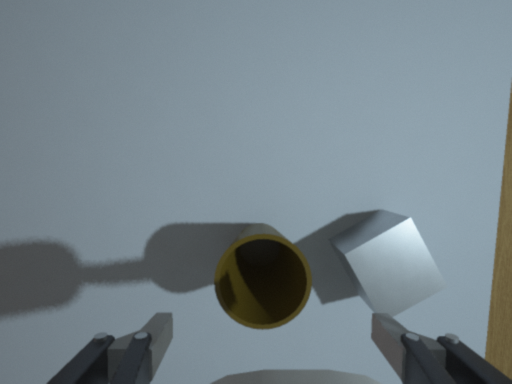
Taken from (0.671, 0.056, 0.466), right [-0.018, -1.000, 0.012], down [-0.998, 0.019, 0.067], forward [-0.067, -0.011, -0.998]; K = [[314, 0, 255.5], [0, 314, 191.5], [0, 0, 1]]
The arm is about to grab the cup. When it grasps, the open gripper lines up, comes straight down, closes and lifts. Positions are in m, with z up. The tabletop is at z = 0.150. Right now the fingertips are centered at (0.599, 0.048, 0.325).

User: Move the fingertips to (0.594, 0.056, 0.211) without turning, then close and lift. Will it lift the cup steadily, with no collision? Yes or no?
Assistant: Yes
